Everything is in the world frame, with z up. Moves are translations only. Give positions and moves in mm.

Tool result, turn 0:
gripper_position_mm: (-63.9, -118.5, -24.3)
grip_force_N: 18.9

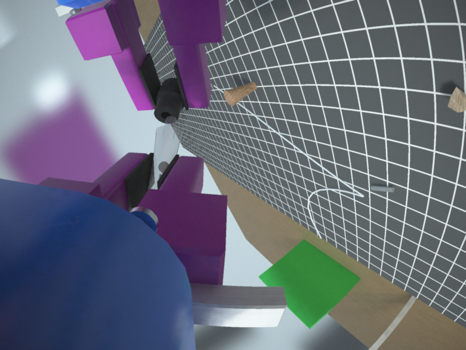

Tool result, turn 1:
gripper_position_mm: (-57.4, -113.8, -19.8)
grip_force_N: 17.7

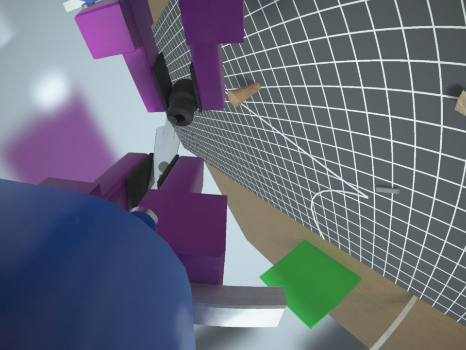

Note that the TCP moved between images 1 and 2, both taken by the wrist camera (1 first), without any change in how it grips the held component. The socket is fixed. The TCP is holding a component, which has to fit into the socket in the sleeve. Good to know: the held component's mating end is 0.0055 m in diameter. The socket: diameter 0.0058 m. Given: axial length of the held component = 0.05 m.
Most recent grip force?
17.7 N
